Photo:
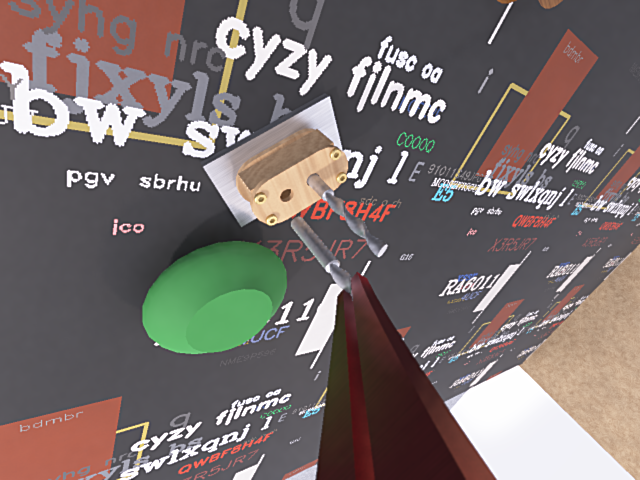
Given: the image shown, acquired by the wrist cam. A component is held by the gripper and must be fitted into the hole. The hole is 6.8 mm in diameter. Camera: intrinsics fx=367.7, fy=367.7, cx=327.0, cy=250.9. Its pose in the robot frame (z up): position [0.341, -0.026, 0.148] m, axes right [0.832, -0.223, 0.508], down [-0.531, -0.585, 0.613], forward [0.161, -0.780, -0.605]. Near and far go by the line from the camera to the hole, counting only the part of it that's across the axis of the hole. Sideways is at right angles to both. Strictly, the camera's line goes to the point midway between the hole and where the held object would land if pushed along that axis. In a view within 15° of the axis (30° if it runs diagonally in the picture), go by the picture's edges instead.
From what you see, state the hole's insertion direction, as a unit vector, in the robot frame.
[0.00, 0.00, -1.00]
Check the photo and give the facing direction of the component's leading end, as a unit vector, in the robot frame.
[0.01, -0.05, -1.00]
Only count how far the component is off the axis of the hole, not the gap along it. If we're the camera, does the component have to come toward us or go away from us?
toward us
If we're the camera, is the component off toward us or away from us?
away from us
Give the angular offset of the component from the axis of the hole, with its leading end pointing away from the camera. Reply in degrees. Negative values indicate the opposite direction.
+3
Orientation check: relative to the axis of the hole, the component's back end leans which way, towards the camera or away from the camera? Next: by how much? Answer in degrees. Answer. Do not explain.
3° towards
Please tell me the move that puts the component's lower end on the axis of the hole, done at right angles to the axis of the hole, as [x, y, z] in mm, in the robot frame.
[3.8, 2.0, 0.0]
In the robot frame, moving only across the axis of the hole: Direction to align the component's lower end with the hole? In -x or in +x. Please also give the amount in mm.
3.8 mm +x
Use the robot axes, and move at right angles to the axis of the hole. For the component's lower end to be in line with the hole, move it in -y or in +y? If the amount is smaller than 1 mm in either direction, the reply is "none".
+y
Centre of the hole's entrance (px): [286, 195]
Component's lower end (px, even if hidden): [296, 221]
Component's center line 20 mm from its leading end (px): [319, 249]
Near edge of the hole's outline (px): [283, 191]
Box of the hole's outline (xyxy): [280, 188, 293, 202]
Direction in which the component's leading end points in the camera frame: [-0.49, -0.59, 0.64]
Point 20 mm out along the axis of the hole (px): [308, 220]
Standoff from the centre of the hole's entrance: 15.0 mm
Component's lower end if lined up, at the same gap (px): [302, 214]
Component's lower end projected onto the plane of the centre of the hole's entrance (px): [281, 203]
